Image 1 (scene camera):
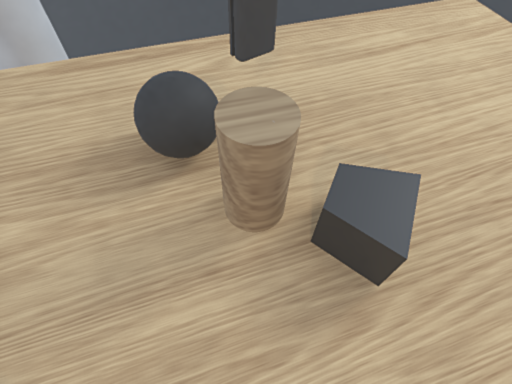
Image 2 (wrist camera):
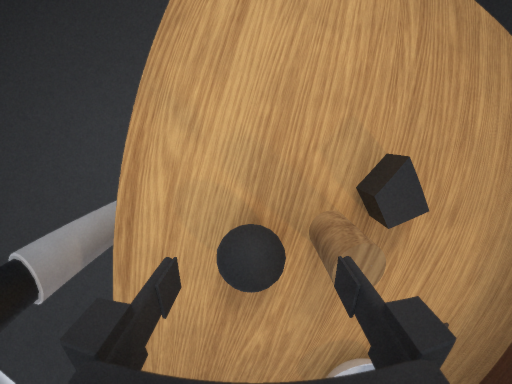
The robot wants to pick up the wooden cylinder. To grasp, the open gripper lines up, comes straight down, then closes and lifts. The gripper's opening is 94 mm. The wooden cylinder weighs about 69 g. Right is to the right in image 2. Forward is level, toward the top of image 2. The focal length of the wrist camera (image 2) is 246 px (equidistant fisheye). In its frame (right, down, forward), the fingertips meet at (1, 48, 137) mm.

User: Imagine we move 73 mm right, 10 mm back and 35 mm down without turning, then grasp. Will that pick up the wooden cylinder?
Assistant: Yes

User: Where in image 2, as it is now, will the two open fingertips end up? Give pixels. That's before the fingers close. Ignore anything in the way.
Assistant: (292, 262) and (402, 253)

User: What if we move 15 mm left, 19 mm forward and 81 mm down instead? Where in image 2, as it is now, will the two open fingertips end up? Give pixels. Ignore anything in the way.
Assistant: (187, 206) and (293, 206)

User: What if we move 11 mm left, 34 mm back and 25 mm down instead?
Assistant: (180, 293) and (305, 295)
